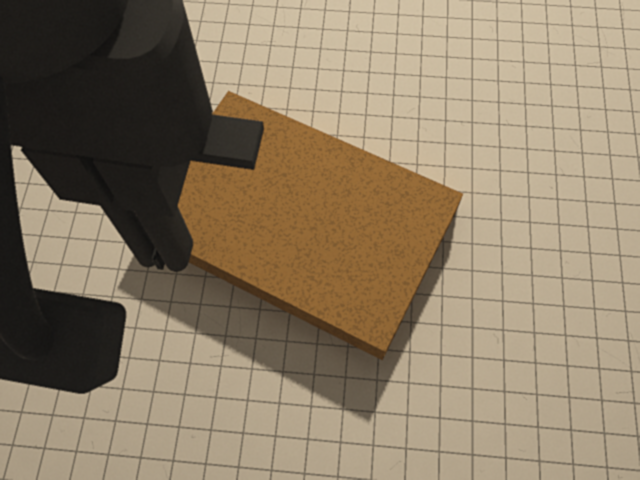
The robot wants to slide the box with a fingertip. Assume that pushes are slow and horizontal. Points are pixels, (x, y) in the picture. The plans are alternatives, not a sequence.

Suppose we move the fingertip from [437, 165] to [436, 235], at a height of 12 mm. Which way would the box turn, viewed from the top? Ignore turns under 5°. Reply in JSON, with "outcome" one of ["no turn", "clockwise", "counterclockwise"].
{"outcome": "clockwise"}

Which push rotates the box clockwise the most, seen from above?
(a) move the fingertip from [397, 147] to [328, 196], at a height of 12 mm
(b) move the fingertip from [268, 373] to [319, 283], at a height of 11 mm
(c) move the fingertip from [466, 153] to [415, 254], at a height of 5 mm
(c)

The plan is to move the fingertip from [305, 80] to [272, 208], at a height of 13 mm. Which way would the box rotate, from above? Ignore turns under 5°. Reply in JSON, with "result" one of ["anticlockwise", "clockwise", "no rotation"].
{"result": "anticlockwise"}
